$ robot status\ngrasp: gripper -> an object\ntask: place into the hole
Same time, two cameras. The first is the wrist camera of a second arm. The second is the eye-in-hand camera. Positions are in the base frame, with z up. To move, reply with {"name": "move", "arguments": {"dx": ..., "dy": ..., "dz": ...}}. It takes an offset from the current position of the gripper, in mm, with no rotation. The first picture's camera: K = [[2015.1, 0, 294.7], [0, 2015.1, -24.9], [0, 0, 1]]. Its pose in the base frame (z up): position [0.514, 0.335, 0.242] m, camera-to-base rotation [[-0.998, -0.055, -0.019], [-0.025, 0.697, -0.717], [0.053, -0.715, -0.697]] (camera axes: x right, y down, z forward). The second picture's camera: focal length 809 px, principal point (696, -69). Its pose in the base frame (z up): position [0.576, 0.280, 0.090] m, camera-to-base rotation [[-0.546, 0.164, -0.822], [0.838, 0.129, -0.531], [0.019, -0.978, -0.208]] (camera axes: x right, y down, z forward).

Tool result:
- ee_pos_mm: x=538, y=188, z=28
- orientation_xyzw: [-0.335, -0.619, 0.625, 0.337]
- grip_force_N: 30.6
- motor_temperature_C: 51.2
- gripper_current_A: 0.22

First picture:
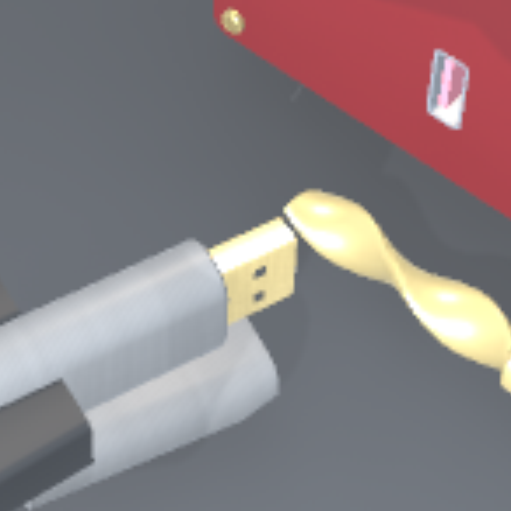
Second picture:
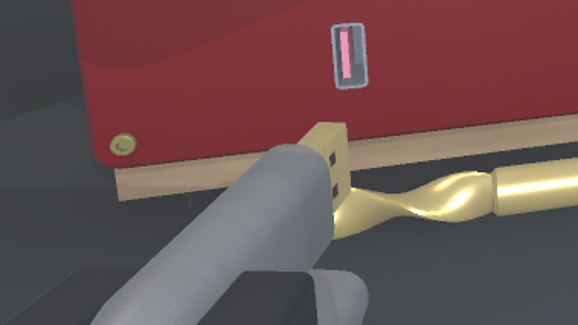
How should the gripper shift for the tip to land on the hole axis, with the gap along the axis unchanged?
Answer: {"name": "move", "arguments": {"dx": 0, "dy": 0, "dz": 4}}
